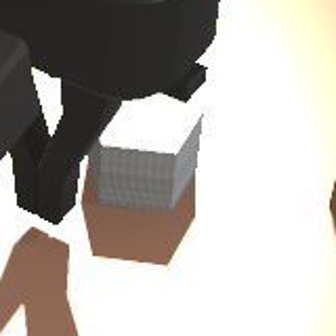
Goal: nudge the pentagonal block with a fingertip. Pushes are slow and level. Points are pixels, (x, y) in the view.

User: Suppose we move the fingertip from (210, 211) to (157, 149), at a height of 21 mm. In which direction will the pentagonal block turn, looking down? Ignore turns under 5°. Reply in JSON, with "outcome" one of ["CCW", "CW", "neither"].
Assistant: {"outcome": "neither"}
